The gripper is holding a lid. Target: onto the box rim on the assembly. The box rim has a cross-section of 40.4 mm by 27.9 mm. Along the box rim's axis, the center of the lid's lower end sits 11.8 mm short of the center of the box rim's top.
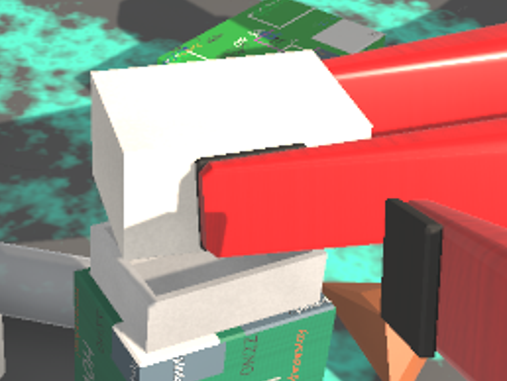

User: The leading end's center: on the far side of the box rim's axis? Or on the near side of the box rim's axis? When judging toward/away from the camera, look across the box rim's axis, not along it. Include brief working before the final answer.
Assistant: Leading end at (218, 203), box rim at (206, 239)
Gap along the axis ≈ 11.8 mm
Pushed straight on, it lands at (213, 250)
Its miss has a component of 10.2 px to the near side
Scale that way ≈ 2.94 px/mm
Offset = 10.2 / 2.94 = 3.5 mm
Answer: Near side
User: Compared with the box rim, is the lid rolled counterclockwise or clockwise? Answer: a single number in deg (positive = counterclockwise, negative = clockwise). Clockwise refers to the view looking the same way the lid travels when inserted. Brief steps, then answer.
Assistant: Across its leading end, its midline runs from (107, 215) to (327, 190)
Matched to the box rim, that would run from (115, 229) to (315, 177)
So it's rolled about 14° clockwise
Answer: -14
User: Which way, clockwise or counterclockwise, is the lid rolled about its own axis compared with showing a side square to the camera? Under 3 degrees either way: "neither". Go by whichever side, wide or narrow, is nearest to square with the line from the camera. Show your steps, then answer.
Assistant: Across its leading end, its midline runs from (107, 215) to (327, 190)
Square to the camera, that would run from (105, 197) to (334, 208)
So it's rolled about 17° counterclockwise
Answer: Counterclockwise
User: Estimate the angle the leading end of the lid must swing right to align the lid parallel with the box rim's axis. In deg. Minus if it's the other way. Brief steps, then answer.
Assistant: Leading end at (218, 203)
20 mm back along its center line: (223, 112)
If it were straight, that would be at (226, 116)
The difference has a component of 3.2 px left
At about 5.38 px/mm, that's 3.2 / 5.38 = 0.6 mm
Its top leans asin(0.6 / 20) = 2° that way, so its leading end points right
Answer: -2
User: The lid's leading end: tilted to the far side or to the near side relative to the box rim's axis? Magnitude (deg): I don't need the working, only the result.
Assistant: Near side, 3 degrees
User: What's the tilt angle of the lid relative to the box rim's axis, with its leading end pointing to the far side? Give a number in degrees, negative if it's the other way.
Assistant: -3
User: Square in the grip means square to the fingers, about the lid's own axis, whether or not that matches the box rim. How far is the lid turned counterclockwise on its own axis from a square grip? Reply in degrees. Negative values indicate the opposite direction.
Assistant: 0
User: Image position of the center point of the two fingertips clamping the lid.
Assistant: (174, 171)
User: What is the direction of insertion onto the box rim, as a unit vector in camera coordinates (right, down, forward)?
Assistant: [0.02, 0.77, 0.63]
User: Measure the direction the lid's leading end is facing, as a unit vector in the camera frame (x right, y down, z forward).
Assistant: [0.04, 0.81, 0.59]
